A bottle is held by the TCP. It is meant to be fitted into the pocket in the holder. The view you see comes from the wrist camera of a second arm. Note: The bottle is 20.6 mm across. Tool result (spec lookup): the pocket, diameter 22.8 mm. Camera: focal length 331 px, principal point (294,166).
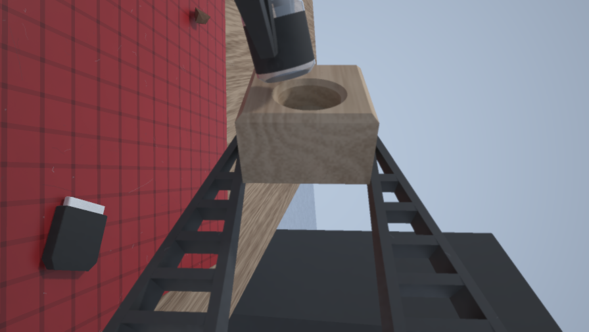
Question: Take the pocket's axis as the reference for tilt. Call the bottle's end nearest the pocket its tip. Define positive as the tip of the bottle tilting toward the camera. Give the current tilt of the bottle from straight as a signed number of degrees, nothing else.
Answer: 12.6
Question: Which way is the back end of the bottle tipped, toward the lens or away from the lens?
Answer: Away from the lens
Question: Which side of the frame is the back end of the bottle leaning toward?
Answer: Left
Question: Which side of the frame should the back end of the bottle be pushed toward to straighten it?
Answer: Right
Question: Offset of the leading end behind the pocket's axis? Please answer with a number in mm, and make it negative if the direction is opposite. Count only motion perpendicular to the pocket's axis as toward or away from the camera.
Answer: 1
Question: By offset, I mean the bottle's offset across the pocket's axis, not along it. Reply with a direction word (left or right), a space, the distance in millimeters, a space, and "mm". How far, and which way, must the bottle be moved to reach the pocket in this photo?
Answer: right 8 mm
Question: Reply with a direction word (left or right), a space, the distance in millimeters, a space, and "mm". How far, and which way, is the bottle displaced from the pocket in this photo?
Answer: left 8 mm
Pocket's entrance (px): (309,92)
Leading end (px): (287,76)
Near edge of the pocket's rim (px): (310,107)
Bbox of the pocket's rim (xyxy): [277, 80, 341, 107]
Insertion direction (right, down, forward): [0.01, 0.80, 0.60]
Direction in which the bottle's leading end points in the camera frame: [0.23, 0.89, 0.40]
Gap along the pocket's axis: 6 mm
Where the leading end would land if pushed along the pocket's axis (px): (288,91)
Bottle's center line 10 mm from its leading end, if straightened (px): (286,46)
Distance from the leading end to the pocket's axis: 8 mm
